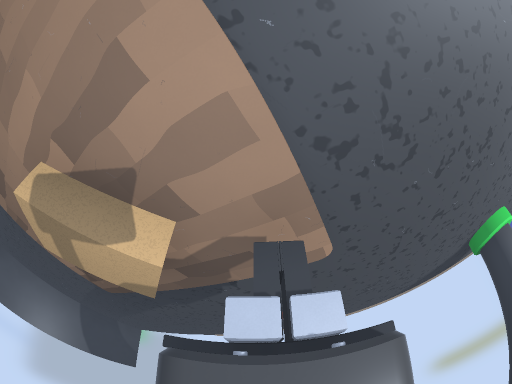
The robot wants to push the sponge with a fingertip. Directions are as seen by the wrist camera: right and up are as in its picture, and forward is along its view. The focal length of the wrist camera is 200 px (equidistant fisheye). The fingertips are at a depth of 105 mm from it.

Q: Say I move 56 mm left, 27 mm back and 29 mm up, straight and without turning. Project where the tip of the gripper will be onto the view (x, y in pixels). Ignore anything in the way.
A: [152, 197]

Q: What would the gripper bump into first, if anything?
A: Nothing

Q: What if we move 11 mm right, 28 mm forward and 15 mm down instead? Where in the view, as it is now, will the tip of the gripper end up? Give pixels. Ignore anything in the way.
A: [288, 258]

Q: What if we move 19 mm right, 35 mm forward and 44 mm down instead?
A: [296, 289]

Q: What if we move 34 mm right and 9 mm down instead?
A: [334, 261]

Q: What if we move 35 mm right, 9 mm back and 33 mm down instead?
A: [337, 304]
